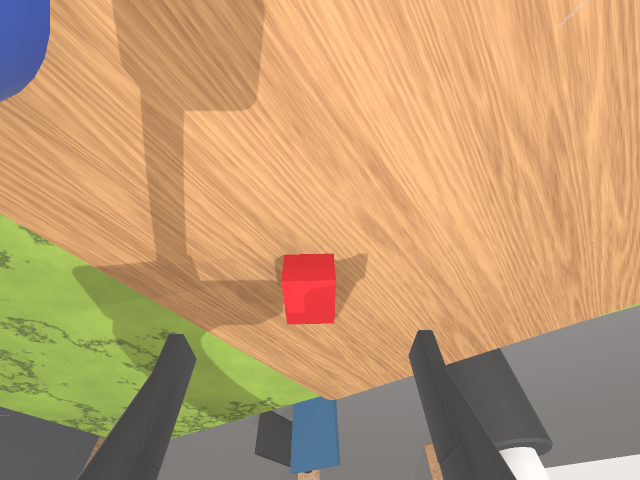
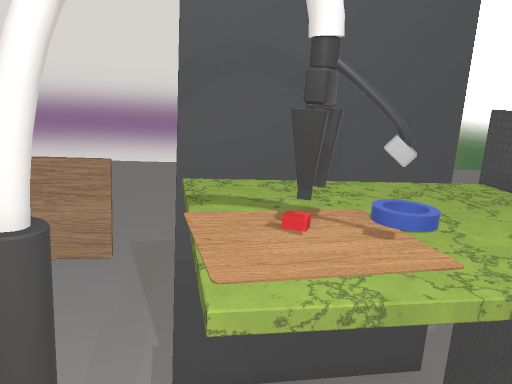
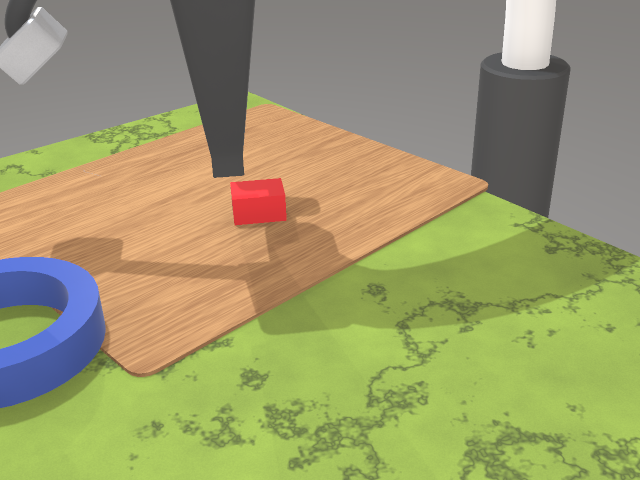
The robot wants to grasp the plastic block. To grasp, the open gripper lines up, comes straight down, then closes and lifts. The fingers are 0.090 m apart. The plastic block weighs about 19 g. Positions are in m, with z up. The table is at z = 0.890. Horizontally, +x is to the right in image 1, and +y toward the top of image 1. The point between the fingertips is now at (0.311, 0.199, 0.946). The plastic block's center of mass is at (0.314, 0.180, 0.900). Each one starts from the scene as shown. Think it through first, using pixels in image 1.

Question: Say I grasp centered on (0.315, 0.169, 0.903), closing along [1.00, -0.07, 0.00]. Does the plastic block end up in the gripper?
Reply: Open fingertips: (234, 303) and (386, 307)
Their height above the table: 0.013 m
Way in: clear.
The fingers overlap it by 0.007 m from their tips.
Width at the pads: 0.028 m
Once gripped, the pads press on it head-on.
Weight: about 19 g
Center of mass: (309, 289), 0.011 m horizontally from the middle of where it's gripped
The pads can hold that.
Answer: Yes

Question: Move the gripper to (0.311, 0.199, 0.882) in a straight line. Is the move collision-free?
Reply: Path of the gripper's tip: (302, 344) to (305, 243)
Height above the table: 0.056 m to -0.008 m
After 0.057 m, a finger hits the table at (397, 239).
Answer: No.

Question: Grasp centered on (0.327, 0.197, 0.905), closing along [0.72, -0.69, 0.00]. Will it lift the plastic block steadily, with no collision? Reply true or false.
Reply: Open fingertips: (264, 226) and (386, 309)
Their height above the table: 0.015 m
Way in: clear.
The fingers overlap it by 0.005 m from their tips.
They meet a corner or a slope.
That's too steep for friction to hold.
Answer: false

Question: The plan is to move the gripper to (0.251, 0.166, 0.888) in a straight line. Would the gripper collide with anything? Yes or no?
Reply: Path of the gripper's tip: (302, 344) to (211, 291)
Height above the table: 0.056 m to -0.002 m
After 0.056 m, a finger hits the plastic block at (328, 315).
Answer: Yes

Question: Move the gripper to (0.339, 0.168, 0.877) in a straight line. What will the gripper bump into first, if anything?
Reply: Path of the gripper's tip: (302, 344) to (349, 274)
Height above the table: 0.056 m to -0.013 m
After 0.065 m, a finger hits the table at (428, 271).
Answer: The table

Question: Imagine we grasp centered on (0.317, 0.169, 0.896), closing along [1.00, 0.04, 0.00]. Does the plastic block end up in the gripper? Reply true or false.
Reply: Open fingertips: (243, 299) and (389, 292)
Their height above the table: 0.006 m
Way in: clear.
The fingers overlap it by 0.015 m from their tips.
Width at the pads: 0.028 m
Once gripped, the pads press on it head-on.
Weight: about 19 g
Center of mass: (309, 289), 0.013 m horizontally from the middle of where it's gripped
The pads can hold that.
Answer: true
